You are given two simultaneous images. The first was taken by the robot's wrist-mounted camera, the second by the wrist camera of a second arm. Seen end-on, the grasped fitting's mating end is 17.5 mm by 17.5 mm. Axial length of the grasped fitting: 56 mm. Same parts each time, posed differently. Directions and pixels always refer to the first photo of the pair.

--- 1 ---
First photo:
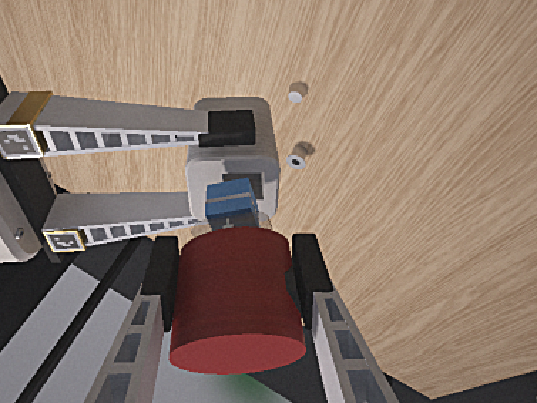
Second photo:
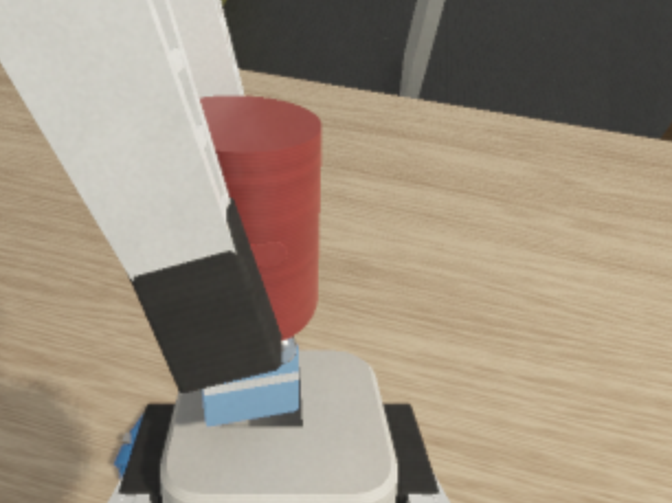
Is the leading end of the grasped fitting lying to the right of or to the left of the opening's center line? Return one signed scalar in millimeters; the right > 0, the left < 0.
-4.7
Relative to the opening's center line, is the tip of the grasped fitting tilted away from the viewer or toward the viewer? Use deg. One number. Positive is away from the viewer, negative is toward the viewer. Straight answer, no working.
0
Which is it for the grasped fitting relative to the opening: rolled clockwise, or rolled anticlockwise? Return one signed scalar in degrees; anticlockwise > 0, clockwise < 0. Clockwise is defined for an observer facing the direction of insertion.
13
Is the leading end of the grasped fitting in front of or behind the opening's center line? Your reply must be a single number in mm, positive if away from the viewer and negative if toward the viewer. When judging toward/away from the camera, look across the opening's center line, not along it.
-2.8
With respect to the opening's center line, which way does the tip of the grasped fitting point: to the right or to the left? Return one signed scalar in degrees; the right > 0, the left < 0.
0
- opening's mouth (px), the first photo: [243, 187]

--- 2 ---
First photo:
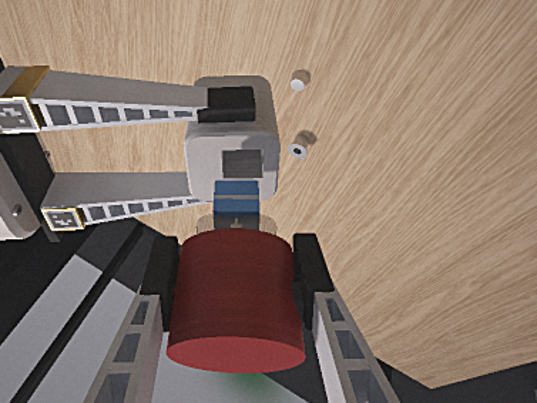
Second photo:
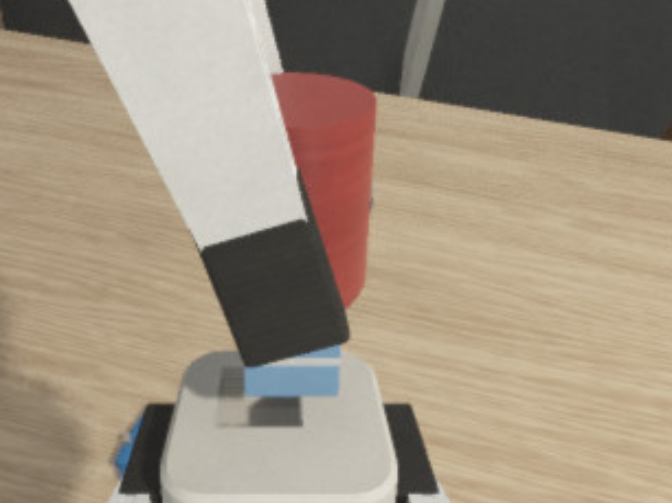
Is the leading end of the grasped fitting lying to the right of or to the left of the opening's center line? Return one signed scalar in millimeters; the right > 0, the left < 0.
-2.9
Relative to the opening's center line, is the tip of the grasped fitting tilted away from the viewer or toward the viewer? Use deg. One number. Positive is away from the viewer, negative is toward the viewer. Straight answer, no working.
0
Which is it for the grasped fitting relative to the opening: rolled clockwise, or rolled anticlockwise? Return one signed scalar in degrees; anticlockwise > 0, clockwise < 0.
0
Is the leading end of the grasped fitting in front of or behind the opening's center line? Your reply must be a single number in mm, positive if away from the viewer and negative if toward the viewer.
6.6
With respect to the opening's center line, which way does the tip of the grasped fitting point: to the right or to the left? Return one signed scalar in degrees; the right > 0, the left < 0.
1
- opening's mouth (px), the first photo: [242, 164]

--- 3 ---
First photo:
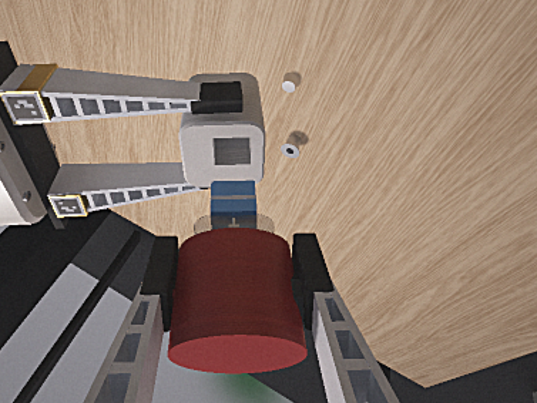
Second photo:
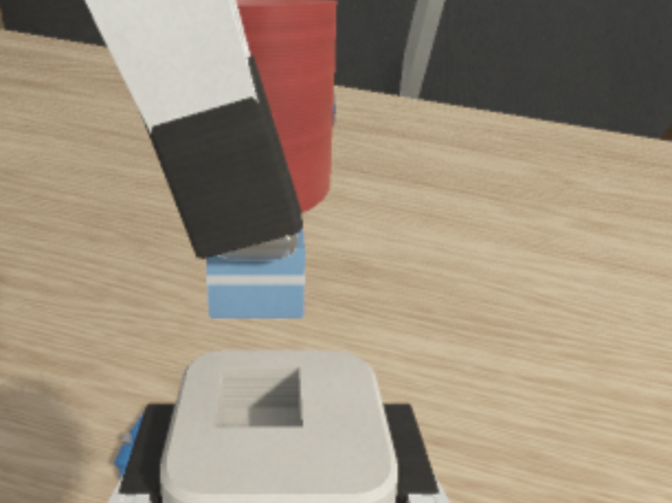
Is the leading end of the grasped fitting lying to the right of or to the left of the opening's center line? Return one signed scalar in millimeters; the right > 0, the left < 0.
0.0
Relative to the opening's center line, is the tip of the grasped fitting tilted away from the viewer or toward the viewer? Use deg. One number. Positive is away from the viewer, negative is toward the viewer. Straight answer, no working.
0
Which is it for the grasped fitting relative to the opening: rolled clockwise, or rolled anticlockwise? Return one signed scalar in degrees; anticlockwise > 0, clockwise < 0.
0
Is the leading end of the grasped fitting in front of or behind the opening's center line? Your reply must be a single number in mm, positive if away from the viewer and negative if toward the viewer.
0.0
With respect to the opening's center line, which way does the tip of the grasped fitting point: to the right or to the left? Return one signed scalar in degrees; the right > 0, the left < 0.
0
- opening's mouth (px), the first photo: [232, 151]

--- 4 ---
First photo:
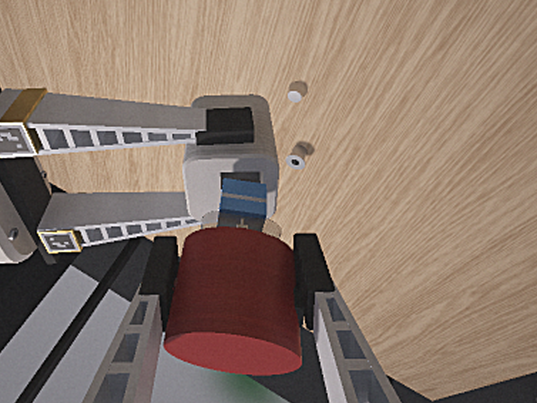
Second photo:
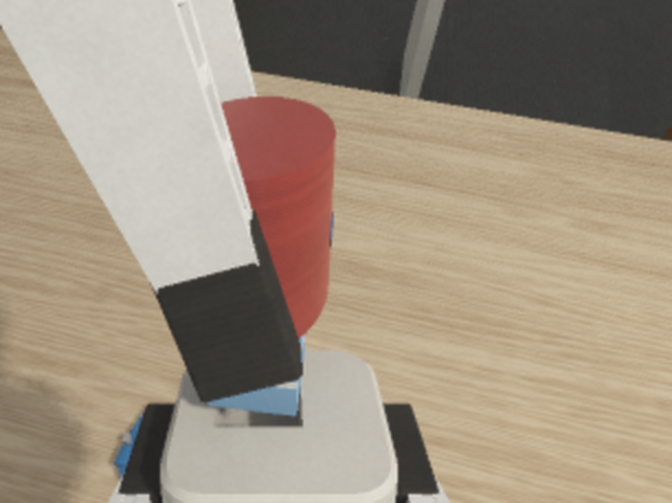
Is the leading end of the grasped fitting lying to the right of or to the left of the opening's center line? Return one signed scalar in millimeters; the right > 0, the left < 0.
0.0
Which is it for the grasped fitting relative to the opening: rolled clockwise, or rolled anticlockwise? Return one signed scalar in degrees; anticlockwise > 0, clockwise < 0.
-8
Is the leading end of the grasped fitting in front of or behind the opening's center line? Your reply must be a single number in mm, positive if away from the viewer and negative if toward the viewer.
0.1
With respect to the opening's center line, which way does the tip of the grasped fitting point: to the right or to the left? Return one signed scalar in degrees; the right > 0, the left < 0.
5
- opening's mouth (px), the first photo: [241, 186]

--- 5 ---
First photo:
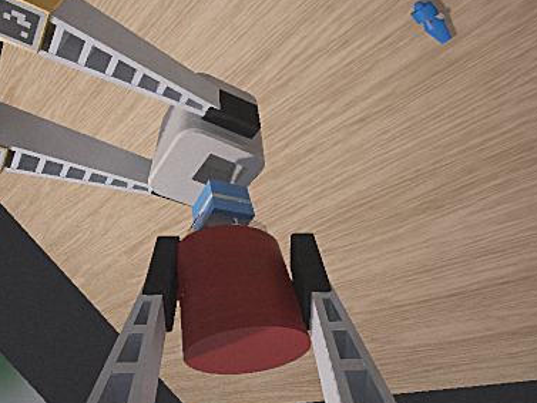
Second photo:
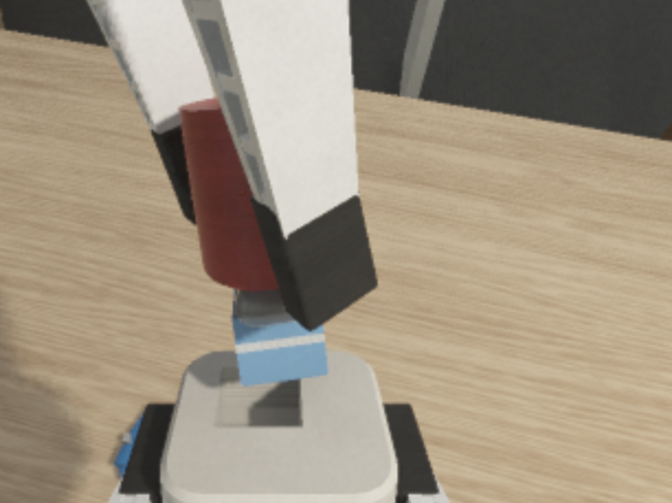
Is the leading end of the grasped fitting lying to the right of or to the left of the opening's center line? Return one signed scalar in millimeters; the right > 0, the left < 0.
0.1
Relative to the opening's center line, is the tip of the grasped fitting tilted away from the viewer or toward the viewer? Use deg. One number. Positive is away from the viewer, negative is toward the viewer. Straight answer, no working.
2
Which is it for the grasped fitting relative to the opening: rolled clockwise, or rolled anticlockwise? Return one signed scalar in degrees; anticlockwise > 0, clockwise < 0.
3
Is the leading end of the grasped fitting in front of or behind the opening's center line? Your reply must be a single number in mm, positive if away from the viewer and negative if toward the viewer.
5.8
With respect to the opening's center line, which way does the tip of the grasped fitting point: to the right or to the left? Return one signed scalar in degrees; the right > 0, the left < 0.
-10
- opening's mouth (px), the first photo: [219, 174]

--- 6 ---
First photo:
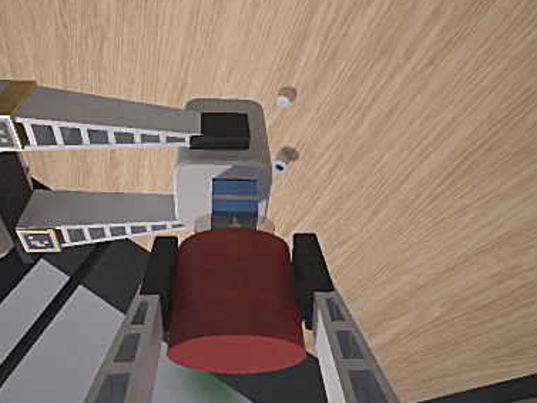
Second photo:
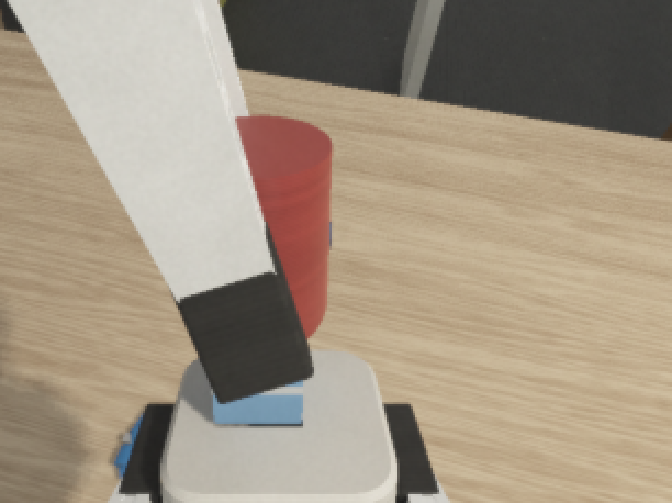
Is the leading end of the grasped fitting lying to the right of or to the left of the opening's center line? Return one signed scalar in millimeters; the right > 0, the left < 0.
-0.1
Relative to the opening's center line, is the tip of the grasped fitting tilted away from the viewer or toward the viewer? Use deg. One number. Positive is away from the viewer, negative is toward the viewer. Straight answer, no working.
0
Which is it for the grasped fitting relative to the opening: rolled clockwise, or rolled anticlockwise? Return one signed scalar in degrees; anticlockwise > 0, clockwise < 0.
0
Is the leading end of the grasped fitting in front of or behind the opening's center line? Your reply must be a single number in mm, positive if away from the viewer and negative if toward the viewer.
0.0
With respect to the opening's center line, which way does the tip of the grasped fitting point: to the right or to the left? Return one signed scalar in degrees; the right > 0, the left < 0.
0
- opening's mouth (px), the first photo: [233, 193]
